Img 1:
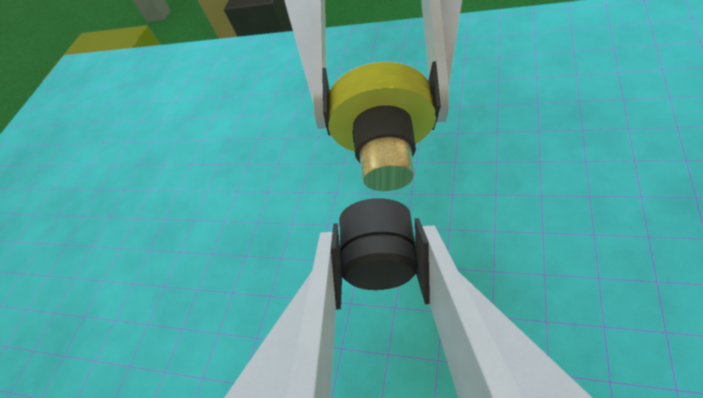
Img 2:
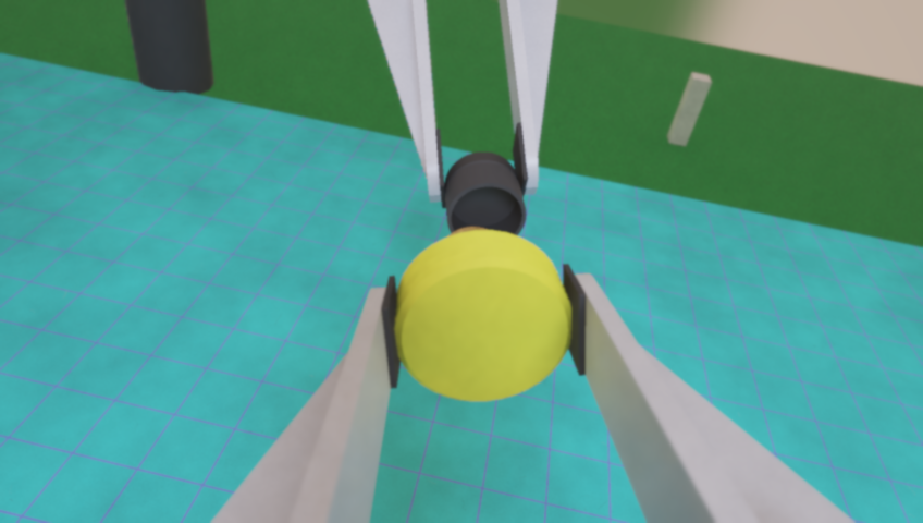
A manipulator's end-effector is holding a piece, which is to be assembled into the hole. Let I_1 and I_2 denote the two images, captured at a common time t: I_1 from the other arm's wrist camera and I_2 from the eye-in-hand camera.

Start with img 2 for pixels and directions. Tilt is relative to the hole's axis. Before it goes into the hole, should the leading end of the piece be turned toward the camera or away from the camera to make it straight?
toward
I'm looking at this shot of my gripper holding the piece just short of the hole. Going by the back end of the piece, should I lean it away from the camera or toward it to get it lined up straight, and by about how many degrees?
Away from the camera, 7.0°
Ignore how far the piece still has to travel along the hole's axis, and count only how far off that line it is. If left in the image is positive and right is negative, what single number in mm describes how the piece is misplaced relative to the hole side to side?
+6.8 mm
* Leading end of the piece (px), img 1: (388, 179)
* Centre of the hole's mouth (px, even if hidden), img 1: (375, 218)
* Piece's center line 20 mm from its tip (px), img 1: (383, 138)
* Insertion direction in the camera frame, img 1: [0.04, 0.81, -0.58]
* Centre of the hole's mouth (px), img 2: (486, 217)
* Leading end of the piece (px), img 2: (471, 255)
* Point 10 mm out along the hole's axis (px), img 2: (489, 234)
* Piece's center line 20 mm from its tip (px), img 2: (477, 289)
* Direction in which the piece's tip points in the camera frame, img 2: [-0.07, -0.51, 0.86]
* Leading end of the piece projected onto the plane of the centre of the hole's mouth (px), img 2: (467, 221)
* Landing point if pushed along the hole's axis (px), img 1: (392, 219)
